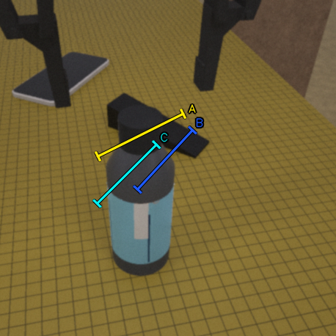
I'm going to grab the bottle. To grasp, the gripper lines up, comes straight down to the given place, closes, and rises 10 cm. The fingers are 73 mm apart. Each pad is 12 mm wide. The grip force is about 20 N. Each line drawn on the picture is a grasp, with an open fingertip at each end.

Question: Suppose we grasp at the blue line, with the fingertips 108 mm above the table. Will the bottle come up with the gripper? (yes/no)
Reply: no
